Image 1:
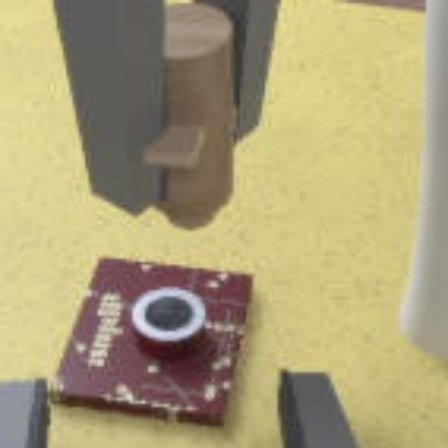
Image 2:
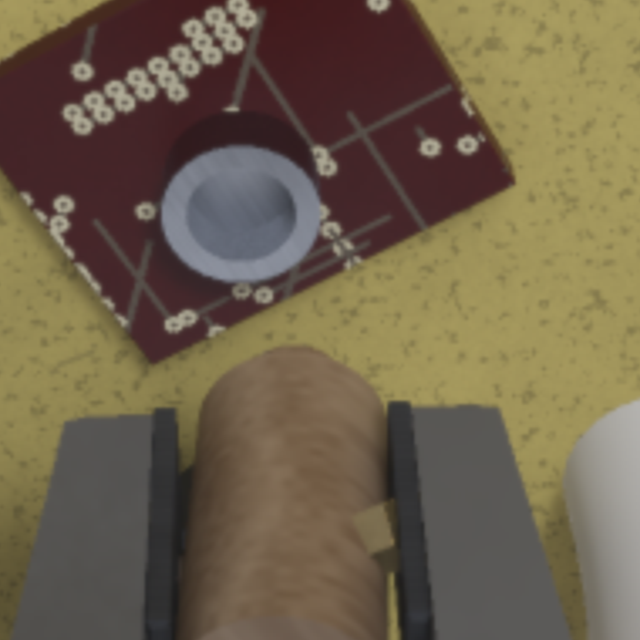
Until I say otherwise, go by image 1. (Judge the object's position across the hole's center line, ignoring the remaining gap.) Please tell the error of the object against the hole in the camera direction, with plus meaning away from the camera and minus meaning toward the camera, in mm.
+1.8 mm
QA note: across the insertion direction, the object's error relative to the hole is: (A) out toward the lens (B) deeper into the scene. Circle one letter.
B
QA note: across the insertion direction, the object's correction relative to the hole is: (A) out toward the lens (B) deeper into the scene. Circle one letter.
A
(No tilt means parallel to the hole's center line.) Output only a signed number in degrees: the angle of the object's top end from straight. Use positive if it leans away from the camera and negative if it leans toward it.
-2
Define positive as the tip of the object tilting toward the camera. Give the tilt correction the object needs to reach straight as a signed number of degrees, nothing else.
2
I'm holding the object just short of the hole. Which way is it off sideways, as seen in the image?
Right.
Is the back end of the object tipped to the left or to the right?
left
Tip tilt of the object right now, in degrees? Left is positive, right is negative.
-2°
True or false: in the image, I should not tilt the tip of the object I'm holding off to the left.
False
